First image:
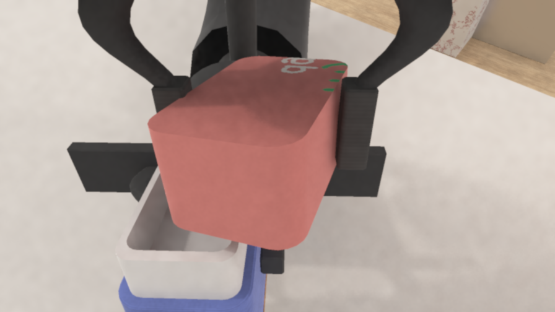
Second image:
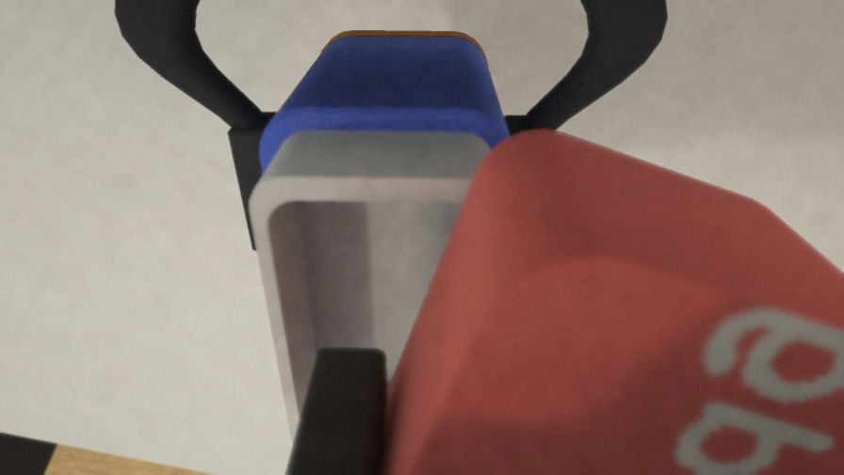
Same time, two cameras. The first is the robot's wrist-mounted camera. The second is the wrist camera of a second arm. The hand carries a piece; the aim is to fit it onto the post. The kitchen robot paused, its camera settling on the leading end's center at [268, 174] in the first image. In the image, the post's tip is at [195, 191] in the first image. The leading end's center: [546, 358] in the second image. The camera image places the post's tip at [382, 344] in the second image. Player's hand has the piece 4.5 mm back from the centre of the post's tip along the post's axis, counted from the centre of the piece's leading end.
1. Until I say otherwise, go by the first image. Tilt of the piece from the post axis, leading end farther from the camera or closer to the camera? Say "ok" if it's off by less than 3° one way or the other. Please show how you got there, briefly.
If it were straight, the piece would be seen about 52° from end-on
It's seen about 56° from end-on
Its rear end leans 56 - 52 = 4° farther from the camera, so its leading end points closer to the camera
=> Closer

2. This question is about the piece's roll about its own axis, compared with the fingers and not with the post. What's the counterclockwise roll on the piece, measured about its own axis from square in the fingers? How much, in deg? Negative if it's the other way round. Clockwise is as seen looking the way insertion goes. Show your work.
Across its leading end, its midline runs from [215, 165] to [328, 184]
Square in the fingers, that would run from [209, 175] to [329, 173]
So it's rolled about 18° clockwise
=> -18

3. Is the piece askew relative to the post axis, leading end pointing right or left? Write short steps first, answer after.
Leading end at [268, 174]
20 mm back along its center line: [263, 106]
If it were straight, that would be at [267, 108]
The difference has a component of 2.5 px left
At about 4.09 px/mm, that's 2.5 / 4.09 = 0.6 mm
Its rear end leans asin(0.6 / 20) = 2° that way, so its leading end points right
=> Right

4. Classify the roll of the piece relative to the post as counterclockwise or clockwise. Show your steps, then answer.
Across its leading end, its midline runs from [215, 165] to [328, 184]
Matched to the post, that would run from [209, 175] to [329, 173]
So it's rolled about 18° clockwise
=> Clockwise
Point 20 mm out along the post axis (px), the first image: [184, 128]
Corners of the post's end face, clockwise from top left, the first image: [169, 144], [254, 145], [235, 262], [108, 259]
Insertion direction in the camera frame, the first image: [0.01, 0.82, 0.57]
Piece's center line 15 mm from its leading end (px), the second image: [567, 462]
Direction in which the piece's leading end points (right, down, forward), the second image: [0.07, -0.47, 0.88]
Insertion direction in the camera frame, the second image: [0.02, -0.53, 0.85]
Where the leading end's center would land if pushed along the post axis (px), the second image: [540, 333]
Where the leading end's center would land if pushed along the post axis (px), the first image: [269, 187]
